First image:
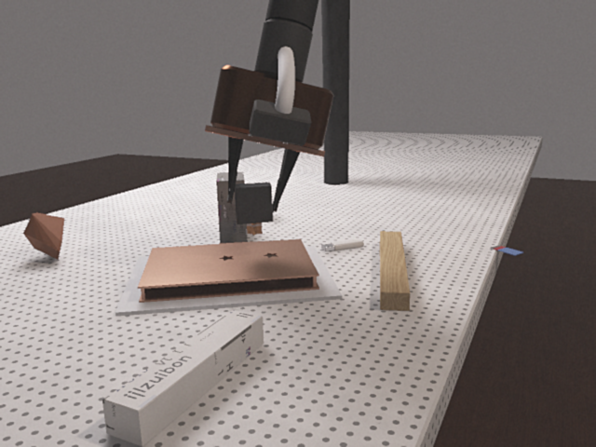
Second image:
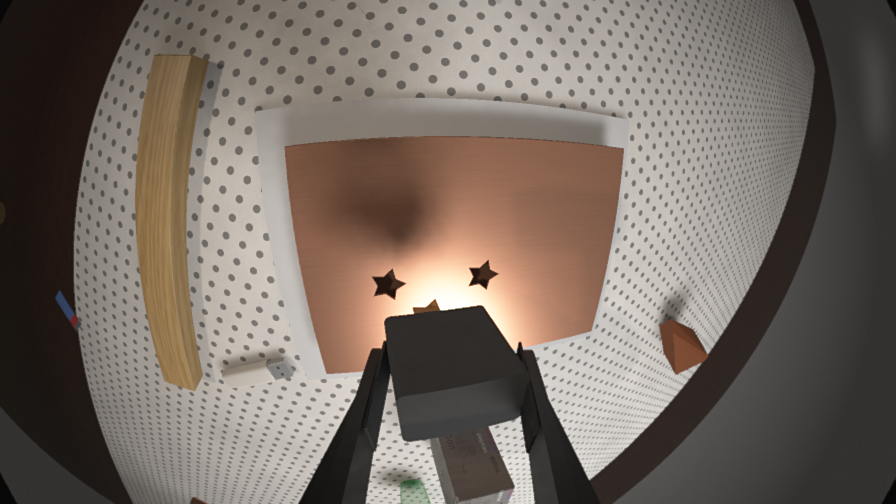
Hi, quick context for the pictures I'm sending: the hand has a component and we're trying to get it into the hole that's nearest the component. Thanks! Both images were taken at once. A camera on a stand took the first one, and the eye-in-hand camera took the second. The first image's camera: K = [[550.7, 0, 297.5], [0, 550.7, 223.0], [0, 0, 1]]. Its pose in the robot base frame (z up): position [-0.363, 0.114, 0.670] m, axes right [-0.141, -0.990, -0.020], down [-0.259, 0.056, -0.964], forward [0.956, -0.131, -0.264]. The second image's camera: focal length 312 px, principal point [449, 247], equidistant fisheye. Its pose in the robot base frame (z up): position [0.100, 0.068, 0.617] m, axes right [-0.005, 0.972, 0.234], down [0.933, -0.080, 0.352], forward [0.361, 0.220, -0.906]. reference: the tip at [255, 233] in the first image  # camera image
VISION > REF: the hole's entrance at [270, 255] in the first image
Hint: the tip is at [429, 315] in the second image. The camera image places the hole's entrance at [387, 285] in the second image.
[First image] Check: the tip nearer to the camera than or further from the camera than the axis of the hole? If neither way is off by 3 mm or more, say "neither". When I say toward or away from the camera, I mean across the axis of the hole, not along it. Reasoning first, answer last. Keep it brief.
The first image: tip at [255, 233], hole at [270, 255]
The second image: tip at [429, 315], hole at [387, 285]
Let g be the gap along the axis, d the offset away from the first image's camera, and s the offset to the right in the first image
s ≈ -14.7 mm
In the first image it looks 22.5 mm out along the axis: 0.95 g + 0.32 d = 22.5
In the second image it looks 13.7 mm out along the axis: 0.46 g + 0.88 d - 0.09 s = 13.7
Solving: g = 23.0 mm, d = 2.0 mm
Answer: neither

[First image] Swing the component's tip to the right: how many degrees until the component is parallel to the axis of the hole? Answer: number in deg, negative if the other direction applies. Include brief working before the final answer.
Tip at [255, 233]
30 mm back along its center line: [253, 204]
If it were straight, that would be at [254, 204]
The difference has a component of 0.5 px to the left
At about 1.02 px/mm, that's 0.5 / 1.02 = 0.5 mm
Its tail end leans asin(0.5 / 30) = 1° that way, so its tip points to the right
Answer: -1
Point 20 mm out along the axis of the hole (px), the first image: [270, 236]
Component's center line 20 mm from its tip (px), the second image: [440, 346]
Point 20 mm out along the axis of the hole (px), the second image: [391, 308]
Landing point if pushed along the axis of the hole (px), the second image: [420, 287]
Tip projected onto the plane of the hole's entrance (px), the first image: [256, 255]
